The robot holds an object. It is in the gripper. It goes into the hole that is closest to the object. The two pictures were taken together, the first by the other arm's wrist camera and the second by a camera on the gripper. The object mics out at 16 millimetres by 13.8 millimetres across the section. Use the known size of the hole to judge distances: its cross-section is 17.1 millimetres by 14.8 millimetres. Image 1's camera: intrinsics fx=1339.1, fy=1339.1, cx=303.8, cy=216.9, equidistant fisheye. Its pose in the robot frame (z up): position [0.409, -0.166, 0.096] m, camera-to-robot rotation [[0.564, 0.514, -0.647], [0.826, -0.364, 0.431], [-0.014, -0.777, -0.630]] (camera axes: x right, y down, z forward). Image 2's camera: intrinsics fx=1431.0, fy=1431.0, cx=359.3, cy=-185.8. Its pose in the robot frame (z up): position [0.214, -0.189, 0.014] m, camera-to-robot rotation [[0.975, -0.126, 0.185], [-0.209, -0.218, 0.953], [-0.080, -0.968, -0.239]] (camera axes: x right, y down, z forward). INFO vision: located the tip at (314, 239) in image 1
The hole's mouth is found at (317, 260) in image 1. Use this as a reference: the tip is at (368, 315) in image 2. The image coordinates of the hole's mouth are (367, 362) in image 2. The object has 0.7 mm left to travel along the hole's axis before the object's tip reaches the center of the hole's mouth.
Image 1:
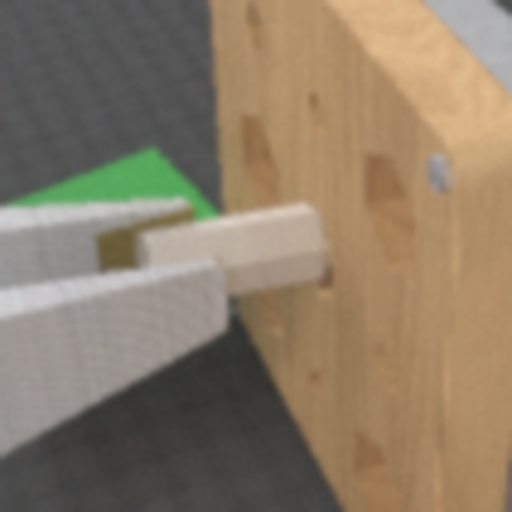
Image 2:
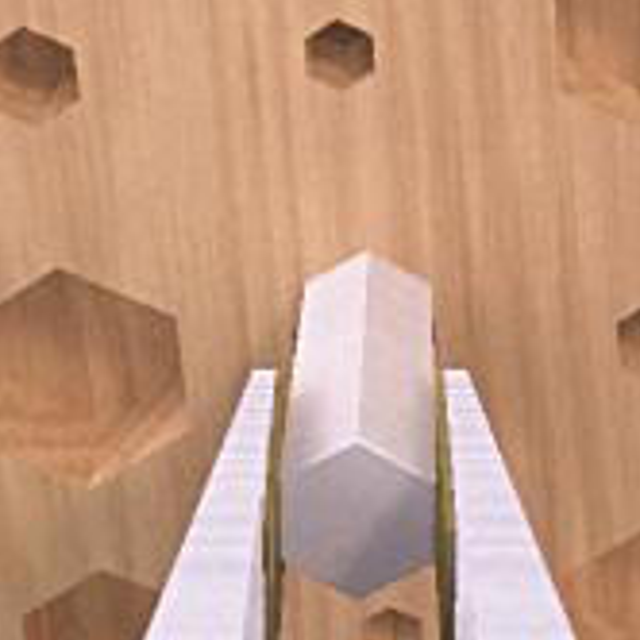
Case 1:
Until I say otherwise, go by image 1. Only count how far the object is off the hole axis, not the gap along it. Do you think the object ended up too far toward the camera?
Yes

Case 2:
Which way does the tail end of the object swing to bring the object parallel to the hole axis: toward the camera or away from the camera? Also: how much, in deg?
Away, 2°

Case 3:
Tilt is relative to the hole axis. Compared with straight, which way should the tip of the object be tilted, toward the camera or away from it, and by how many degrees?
Toward the camera, 2°

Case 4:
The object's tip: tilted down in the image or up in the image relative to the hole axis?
Down

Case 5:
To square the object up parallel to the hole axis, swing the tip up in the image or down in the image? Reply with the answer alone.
Up
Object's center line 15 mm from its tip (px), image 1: (244, 253)
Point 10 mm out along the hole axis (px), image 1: (271, 272)
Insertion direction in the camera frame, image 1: [0.93, -0.24, 0.28]
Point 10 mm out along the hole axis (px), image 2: (366, 419)
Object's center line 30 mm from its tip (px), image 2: (359, 484)
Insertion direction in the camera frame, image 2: [0.01, -0.24, 0.97]
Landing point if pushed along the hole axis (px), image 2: (368, 311)
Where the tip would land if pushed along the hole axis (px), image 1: (318, 238)

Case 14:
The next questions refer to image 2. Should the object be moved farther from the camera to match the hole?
Yes

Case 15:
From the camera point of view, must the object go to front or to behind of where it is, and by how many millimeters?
To behind, 6.4 mm
